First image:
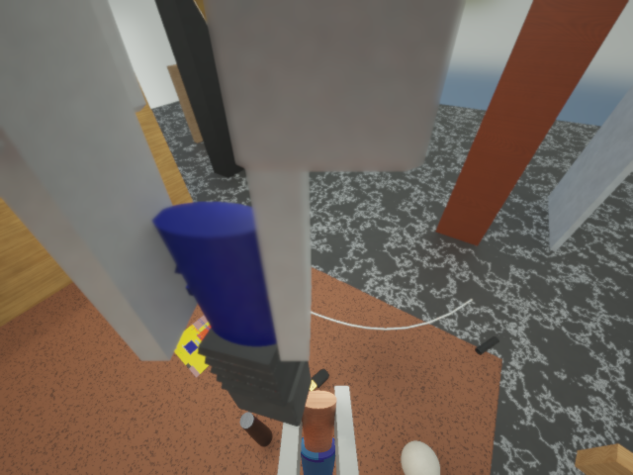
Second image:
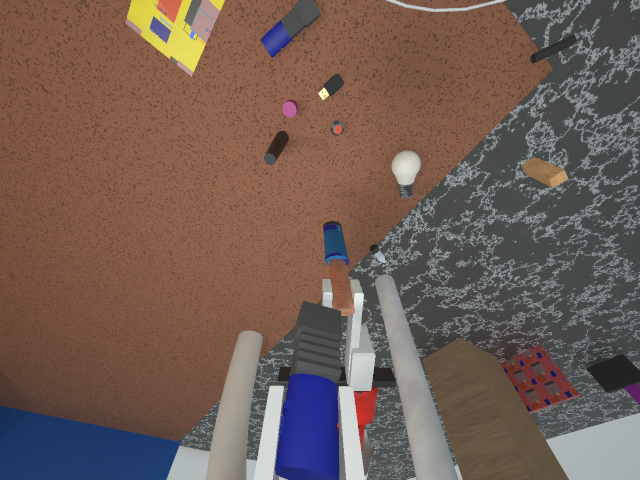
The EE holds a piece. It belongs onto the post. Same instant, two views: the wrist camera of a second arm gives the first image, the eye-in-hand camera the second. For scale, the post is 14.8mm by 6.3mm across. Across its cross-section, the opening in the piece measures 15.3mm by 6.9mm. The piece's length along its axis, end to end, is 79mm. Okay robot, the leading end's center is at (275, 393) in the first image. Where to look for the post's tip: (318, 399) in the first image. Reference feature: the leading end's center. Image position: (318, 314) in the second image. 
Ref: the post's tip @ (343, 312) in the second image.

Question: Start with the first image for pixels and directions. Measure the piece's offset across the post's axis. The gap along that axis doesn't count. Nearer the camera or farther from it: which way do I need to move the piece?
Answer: Nearer the camera.
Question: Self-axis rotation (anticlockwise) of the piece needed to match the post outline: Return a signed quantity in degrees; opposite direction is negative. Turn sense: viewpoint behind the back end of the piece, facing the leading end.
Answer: 15
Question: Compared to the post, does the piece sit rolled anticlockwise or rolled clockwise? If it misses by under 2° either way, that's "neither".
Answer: Clockwise
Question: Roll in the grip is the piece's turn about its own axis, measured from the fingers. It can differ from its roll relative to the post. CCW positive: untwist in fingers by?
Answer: +15°
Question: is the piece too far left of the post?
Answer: yes
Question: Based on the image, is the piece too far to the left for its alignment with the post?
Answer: Yes
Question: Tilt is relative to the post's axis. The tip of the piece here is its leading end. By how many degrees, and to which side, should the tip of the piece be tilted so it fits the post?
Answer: 3° to the left
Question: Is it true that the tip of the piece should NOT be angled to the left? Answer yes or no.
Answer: no
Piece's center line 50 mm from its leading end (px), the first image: (244, 313)
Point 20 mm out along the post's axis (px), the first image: (318, 375)
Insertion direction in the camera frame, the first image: [0.00, 0.79, 0.61]
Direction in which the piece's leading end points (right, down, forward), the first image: [0.06, 0.79, 0.61]
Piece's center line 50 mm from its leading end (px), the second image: (312, 393)
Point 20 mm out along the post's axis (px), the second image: (347, 336)
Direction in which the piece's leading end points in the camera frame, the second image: [0.04, -0.48, 0.88]
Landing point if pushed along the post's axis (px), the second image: (318, 311)
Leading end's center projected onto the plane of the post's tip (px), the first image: (276, 397)
